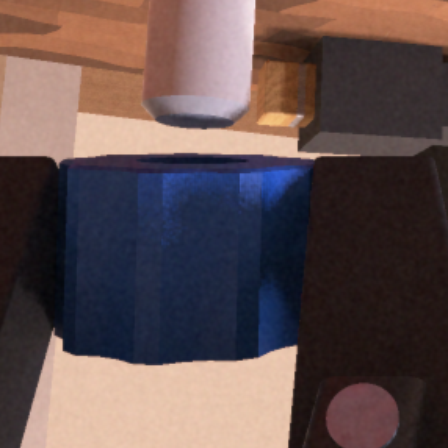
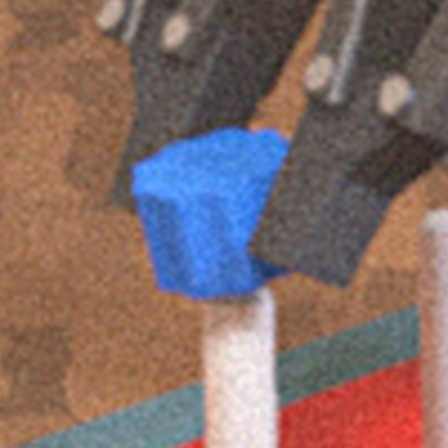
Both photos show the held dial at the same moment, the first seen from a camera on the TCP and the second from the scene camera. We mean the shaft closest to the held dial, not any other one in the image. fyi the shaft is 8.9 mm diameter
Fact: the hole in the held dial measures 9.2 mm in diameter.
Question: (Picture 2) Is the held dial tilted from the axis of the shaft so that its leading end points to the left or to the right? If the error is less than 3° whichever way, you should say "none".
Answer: Right
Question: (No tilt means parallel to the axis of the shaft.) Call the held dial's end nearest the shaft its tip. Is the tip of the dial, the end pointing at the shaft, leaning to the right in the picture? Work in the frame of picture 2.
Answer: Yes
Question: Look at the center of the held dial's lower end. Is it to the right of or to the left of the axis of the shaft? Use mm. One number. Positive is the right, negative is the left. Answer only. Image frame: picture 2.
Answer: 0.0
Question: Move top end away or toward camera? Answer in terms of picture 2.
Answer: away
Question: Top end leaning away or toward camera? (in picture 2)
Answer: toward
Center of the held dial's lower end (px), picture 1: (193,160)
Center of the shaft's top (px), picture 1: (195,121)
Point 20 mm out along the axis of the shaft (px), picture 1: (178,370)
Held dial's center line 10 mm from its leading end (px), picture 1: (190,281)
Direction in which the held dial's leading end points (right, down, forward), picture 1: [0.02, -1.00, 0.03]
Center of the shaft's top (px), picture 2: (236,287)
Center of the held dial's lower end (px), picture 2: (236,263)
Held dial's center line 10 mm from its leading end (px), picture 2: (219,192)
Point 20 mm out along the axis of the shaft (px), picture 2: (232,136)
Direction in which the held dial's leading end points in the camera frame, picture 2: [0.18, 0.91, 0.37]
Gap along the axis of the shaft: 3.3 mm
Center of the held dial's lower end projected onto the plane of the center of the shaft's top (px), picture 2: (237,287)
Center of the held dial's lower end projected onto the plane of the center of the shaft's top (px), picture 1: (195,121)
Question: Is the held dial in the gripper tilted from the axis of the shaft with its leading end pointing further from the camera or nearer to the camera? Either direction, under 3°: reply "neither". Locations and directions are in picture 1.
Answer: Nearer
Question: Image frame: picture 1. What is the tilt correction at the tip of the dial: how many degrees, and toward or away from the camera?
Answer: 13° away from the camera
